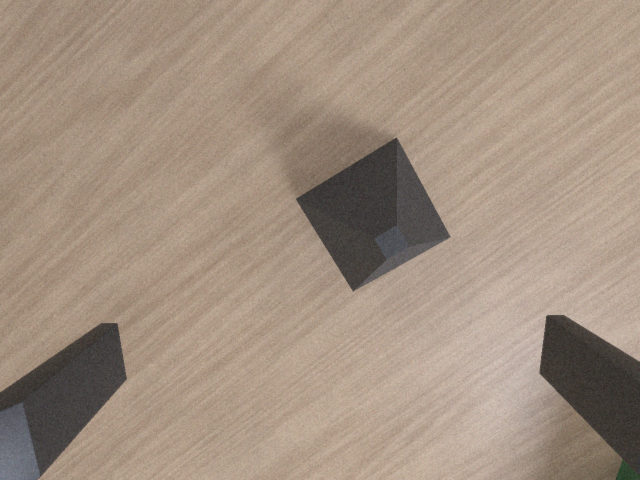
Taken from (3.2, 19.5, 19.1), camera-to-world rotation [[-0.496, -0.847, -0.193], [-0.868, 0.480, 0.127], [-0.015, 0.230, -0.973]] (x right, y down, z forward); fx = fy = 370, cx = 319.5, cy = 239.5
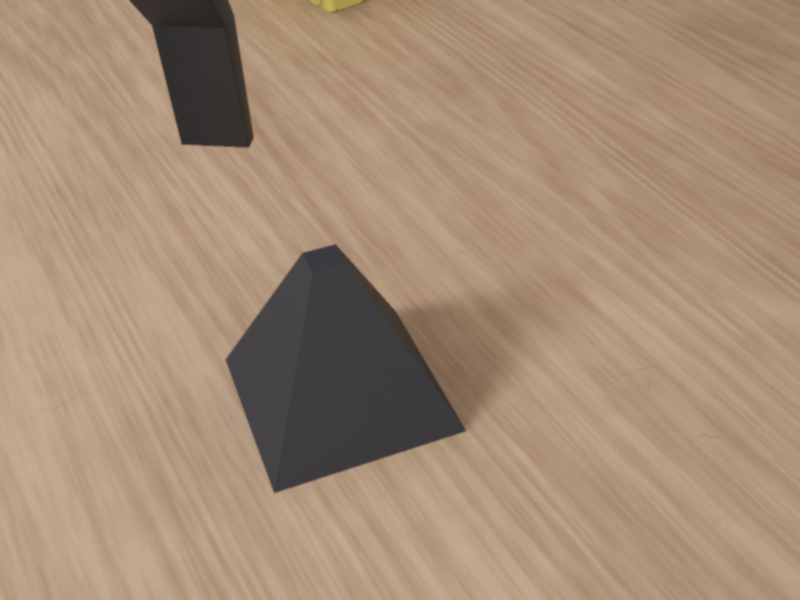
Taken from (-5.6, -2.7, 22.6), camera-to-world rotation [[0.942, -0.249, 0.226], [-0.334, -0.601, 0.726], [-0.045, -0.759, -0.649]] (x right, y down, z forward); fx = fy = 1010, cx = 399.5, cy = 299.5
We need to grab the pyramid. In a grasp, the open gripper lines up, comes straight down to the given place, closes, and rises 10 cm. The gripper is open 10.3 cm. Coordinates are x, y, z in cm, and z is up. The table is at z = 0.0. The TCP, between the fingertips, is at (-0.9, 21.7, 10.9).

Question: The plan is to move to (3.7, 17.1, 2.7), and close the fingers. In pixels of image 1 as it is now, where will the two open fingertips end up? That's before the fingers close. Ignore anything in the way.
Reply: (248, 116) and (493, 109)

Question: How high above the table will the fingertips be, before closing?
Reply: 2.7 cm

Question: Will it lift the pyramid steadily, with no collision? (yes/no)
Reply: no
